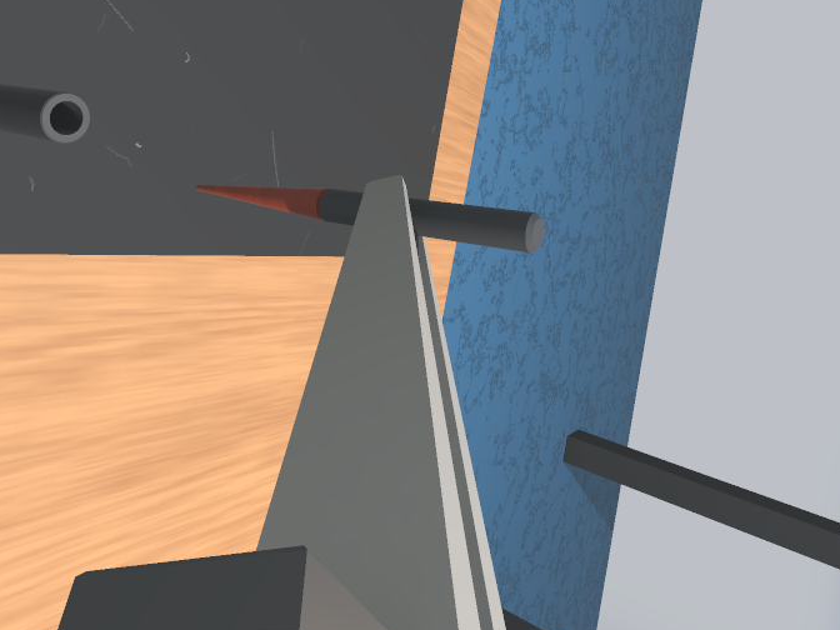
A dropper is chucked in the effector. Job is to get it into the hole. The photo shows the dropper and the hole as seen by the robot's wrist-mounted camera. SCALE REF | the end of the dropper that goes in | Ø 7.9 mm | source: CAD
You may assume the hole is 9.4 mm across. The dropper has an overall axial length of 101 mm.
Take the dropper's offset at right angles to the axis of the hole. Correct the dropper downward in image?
No

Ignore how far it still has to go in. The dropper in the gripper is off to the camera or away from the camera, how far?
Away from the camera, 25.7 mm.

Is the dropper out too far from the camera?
Yes

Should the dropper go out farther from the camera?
No

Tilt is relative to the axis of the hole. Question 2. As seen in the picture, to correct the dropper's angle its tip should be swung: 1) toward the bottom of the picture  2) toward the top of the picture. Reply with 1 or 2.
2

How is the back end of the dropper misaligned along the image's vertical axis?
Tilted up
